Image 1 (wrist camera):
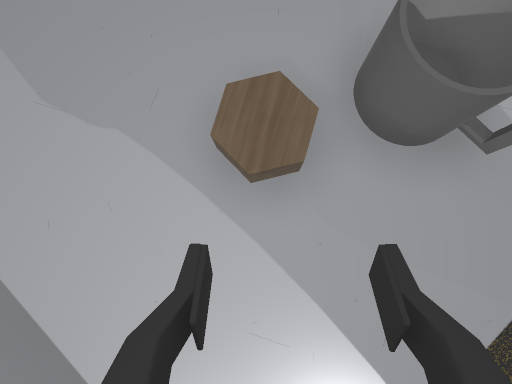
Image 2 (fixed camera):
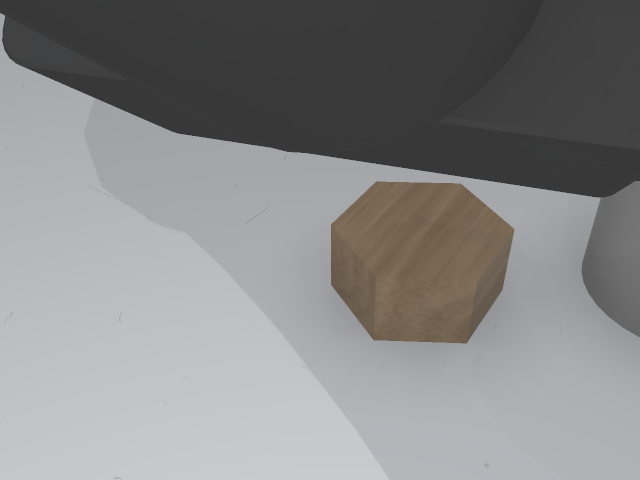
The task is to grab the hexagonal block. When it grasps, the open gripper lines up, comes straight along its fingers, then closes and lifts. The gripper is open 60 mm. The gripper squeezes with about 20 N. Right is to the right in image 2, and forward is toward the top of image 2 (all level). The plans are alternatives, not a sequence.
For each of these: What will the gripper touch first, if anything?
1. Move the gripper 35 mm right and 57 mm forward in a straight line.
Nothing
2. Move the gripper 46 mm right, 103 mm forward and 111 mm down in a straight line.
The hexagonal block
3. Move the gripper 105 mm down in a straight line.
Nothing
